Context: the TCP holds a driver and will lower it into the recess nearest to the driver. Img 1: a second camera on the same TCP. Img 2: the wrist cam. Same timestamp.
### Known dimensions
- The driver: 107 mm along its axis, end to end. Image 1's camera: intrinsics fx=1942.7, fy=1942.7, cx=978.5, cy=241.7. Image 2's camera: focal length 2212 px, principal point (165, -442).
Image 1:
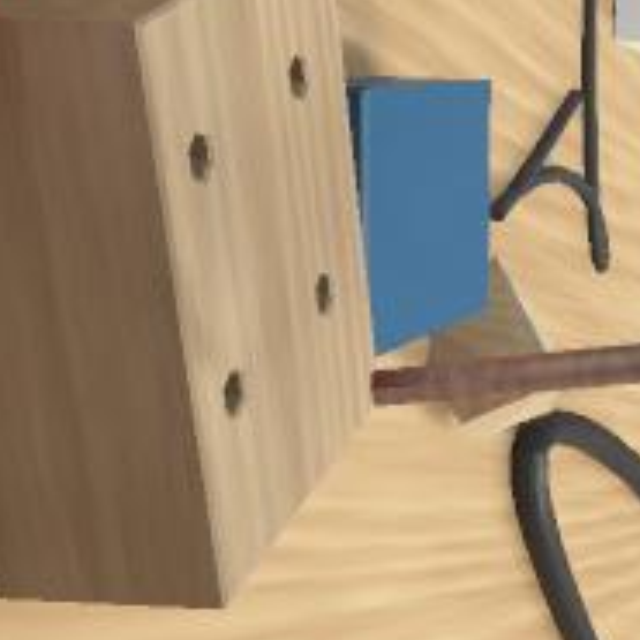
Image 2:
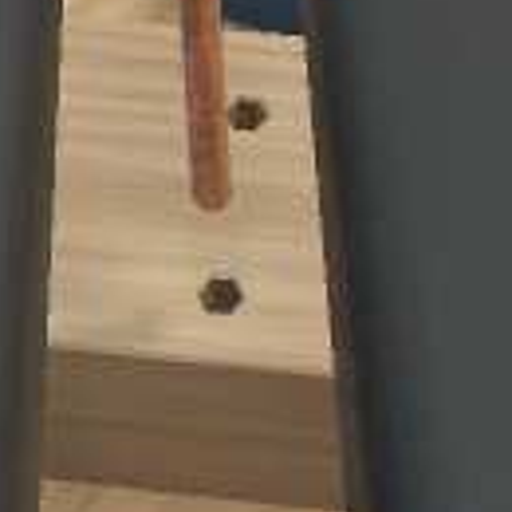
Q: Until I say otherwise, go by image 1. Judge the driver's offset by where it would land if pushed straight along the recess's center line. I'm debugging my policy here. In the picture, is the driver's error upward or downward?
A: Upward
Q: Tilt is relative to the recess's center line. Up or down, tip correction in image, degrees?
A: Up 8°
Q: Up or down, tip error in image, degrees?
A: Down 8°
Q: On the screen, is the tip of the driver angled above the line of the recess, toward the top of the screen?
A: No
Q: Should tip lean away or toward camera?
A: away
